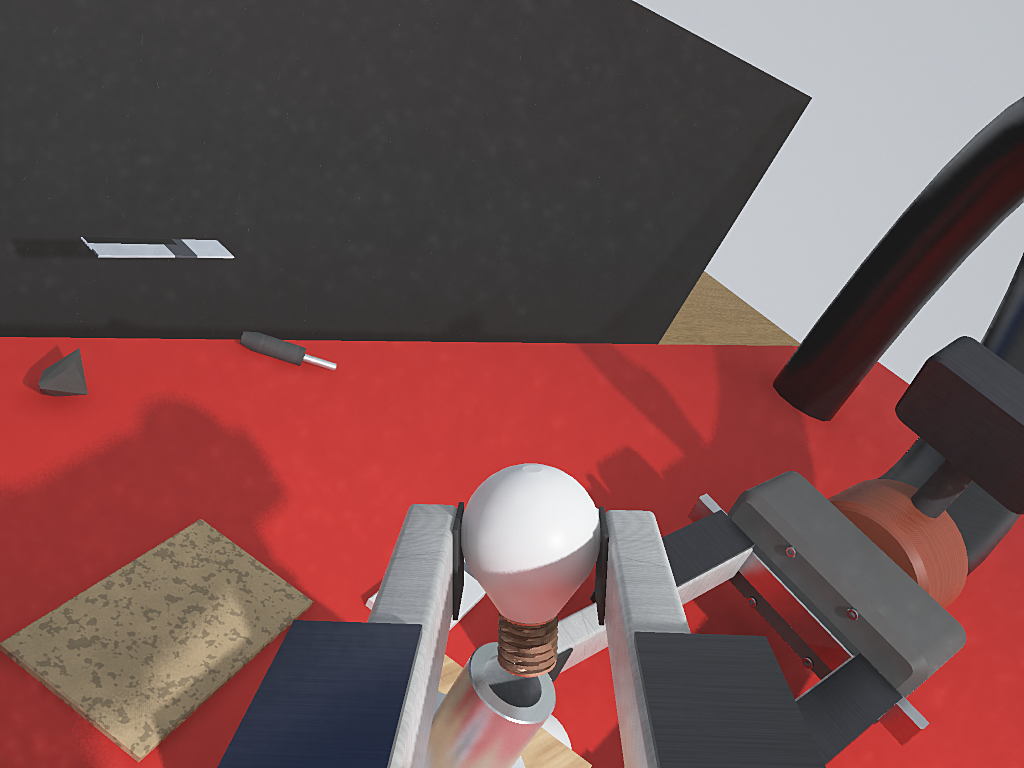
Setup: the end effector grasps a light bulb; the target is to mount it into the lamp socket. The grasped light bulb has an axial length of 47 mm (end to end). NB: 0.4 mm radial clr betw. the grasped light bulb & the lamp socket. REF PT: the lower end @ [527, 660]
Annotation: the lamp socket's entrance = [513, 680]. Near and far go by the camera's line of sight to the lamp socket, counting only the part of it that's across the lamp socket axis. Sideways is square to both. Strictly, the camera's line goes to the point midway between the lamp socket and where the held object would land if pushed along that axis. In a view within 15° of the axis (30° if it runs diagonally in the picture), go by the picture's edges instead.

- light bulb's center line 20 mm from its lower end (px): [529, 582]
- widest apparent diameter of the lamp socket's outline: 65 px
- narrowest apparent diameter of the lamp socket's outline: 44 px
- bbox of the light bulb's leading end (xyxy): [498, 643, 556, 678]
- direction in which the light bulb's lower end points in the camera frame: [-0.02, 0.96, 0.27]
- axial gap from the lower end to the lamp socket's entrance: 7.1 mm
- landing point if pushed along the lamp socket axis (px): [513, 680]
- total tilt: 27°
